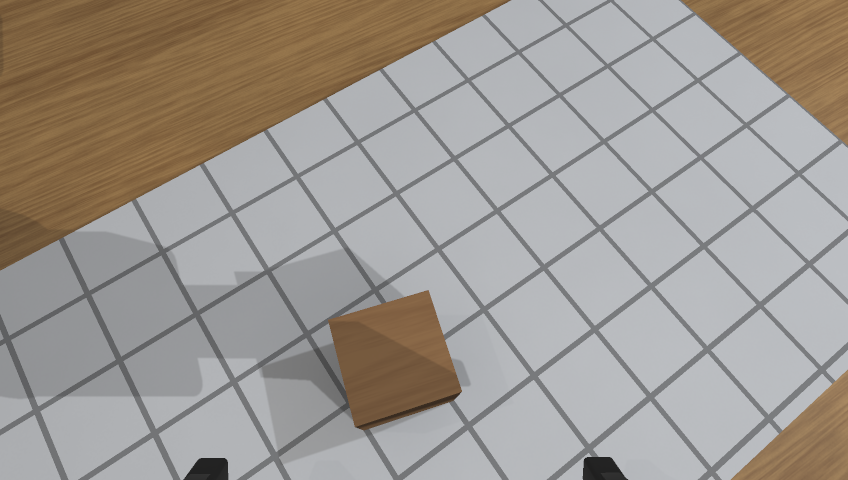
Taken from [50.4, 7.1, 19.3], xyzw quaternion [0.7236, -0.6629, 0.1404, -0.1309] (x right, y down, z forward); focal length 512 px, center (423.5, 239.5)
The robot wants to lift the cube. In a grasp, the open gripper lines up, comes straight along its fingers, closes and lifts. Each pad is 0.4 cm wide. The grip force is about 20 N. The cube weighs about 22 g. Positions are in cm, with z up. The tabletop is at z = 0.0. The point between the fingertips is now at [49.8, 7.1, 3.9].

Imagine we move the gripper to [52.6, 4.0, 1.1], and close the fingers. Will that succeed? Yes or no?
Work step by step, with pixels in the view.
Open fingertips: [362, 385] and [641, 385]
Their height above the table: 1.1 cm
Way in: a finger hits the cube at [353, 420].
Answer: No
